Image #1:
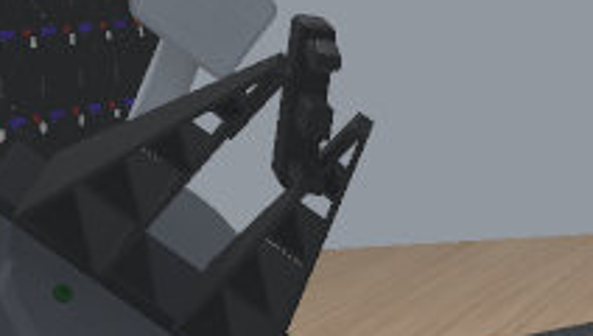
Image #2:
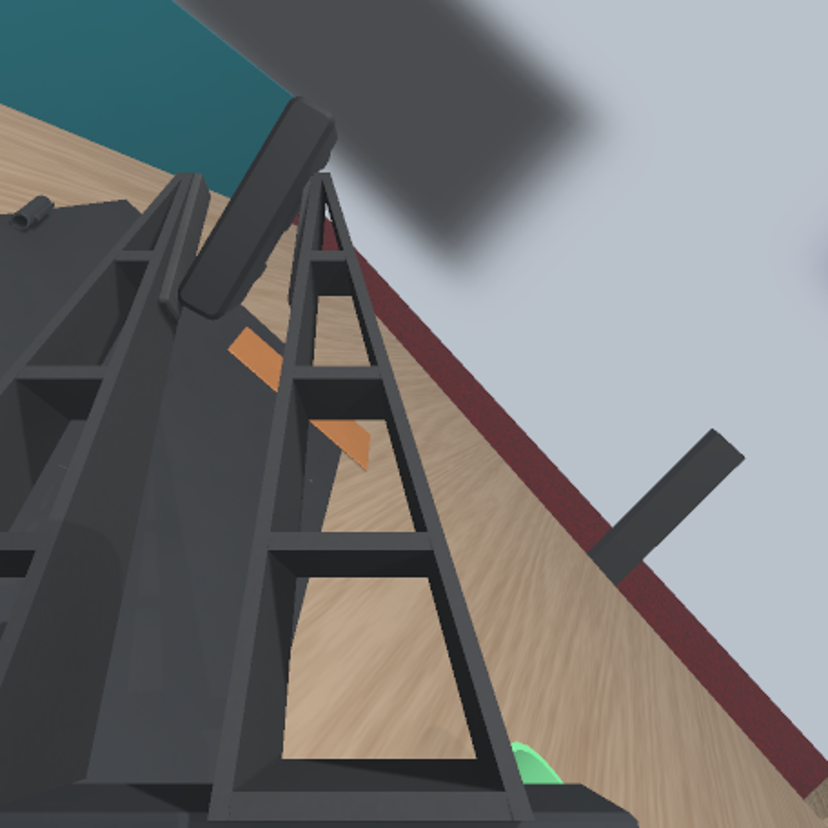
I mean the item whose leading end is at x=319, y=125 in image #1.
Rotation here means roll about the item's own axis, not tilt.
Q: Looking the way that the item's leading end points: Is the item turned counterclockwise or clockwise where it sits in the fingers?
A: clockwise
